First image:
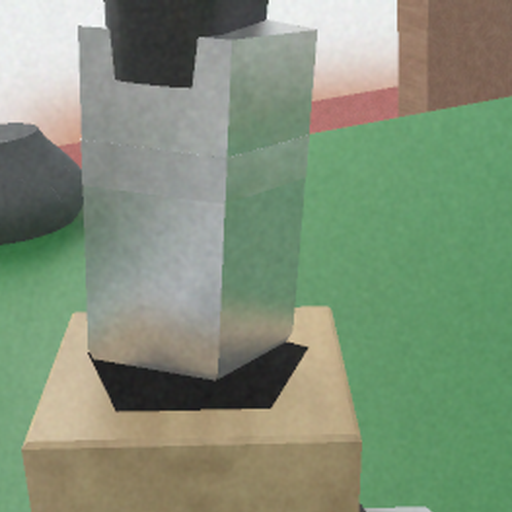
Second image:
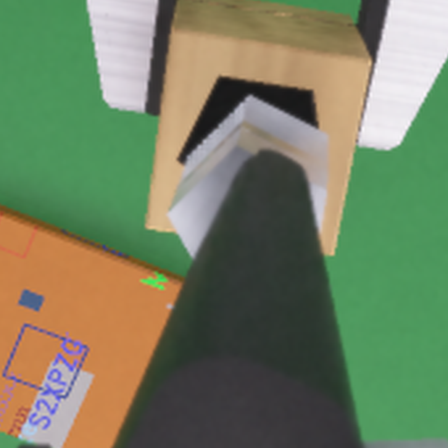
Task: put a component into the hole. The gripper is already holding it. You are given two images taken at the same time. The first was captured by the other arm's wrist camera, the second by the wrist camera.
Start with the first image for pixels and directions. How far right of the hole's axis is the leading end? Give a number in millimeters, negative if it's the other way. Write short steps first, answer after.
Leading end at (184, 337), hole at (197, 365)
Gap along the axis ≈ 1.7 mm
Pushed straight in, it lands at (185, 357)
Its miss has a component of 11.4 px left
Scale that way ≈ 12.52 px/mm
Offset = 11.4 / 12.52 = 0.9 mm
So: -0.9

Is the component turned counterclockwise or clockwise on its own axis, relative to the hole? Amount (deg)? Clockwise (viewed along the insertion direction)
17° clockwise

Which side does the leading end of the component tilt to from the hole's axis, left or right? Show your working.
Leading end at (184, 337)
20 mm back along its center line: (189, 69)
If it were straight, that would be at (168, 69)
The difference has a component of 21.2 px right
At about 14.44 px/mm, that's 21.2 / 14.44 = 1.5 mm
Its back end leans asin(1.5 / 20) = 4° that way, so its leading end points left
So: Left
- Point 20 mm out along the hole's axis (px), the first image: (183, 100)
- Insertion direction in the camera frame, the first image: [0.02, 0.86, 0.51]
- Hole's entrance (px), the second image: (255, 147)
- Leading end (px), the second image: (262, 165)
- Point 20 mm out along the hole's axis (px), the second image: (259, 198)
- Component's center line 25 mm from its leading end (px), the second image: (250, 233)
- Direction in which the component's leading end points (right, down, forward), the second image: [0.05, -0.41, 0.91]
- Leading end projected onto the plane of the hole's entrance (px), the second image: (262, 161)

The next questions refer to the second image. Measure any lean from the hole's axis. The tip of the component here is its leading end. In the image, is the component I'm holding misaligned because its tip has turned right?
Yes

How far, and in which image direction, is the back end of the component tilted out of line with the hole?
4° to the left
